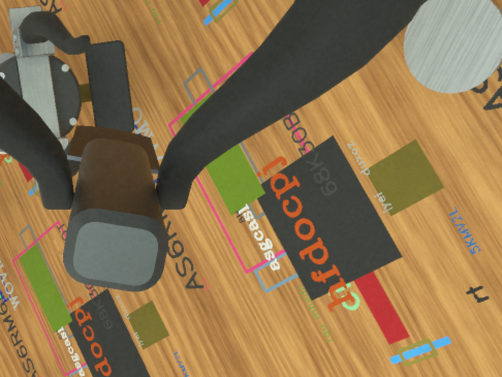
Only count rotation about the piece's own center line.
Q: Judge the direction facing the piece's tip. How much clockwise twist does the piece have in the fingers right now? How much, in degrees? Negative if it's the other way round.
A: -9.6
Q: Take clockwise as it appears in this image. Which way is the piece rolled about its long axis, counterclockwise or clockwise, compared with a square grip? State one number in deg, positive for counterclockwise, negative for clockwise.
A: -9.6
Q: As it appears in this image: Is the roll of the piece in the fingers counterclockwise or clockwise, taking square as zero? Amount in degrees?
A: 9.6° clockwise
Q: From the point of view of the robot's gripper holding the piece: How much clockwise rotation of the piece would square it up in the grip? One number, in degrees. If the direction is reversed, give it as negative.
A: -9.6
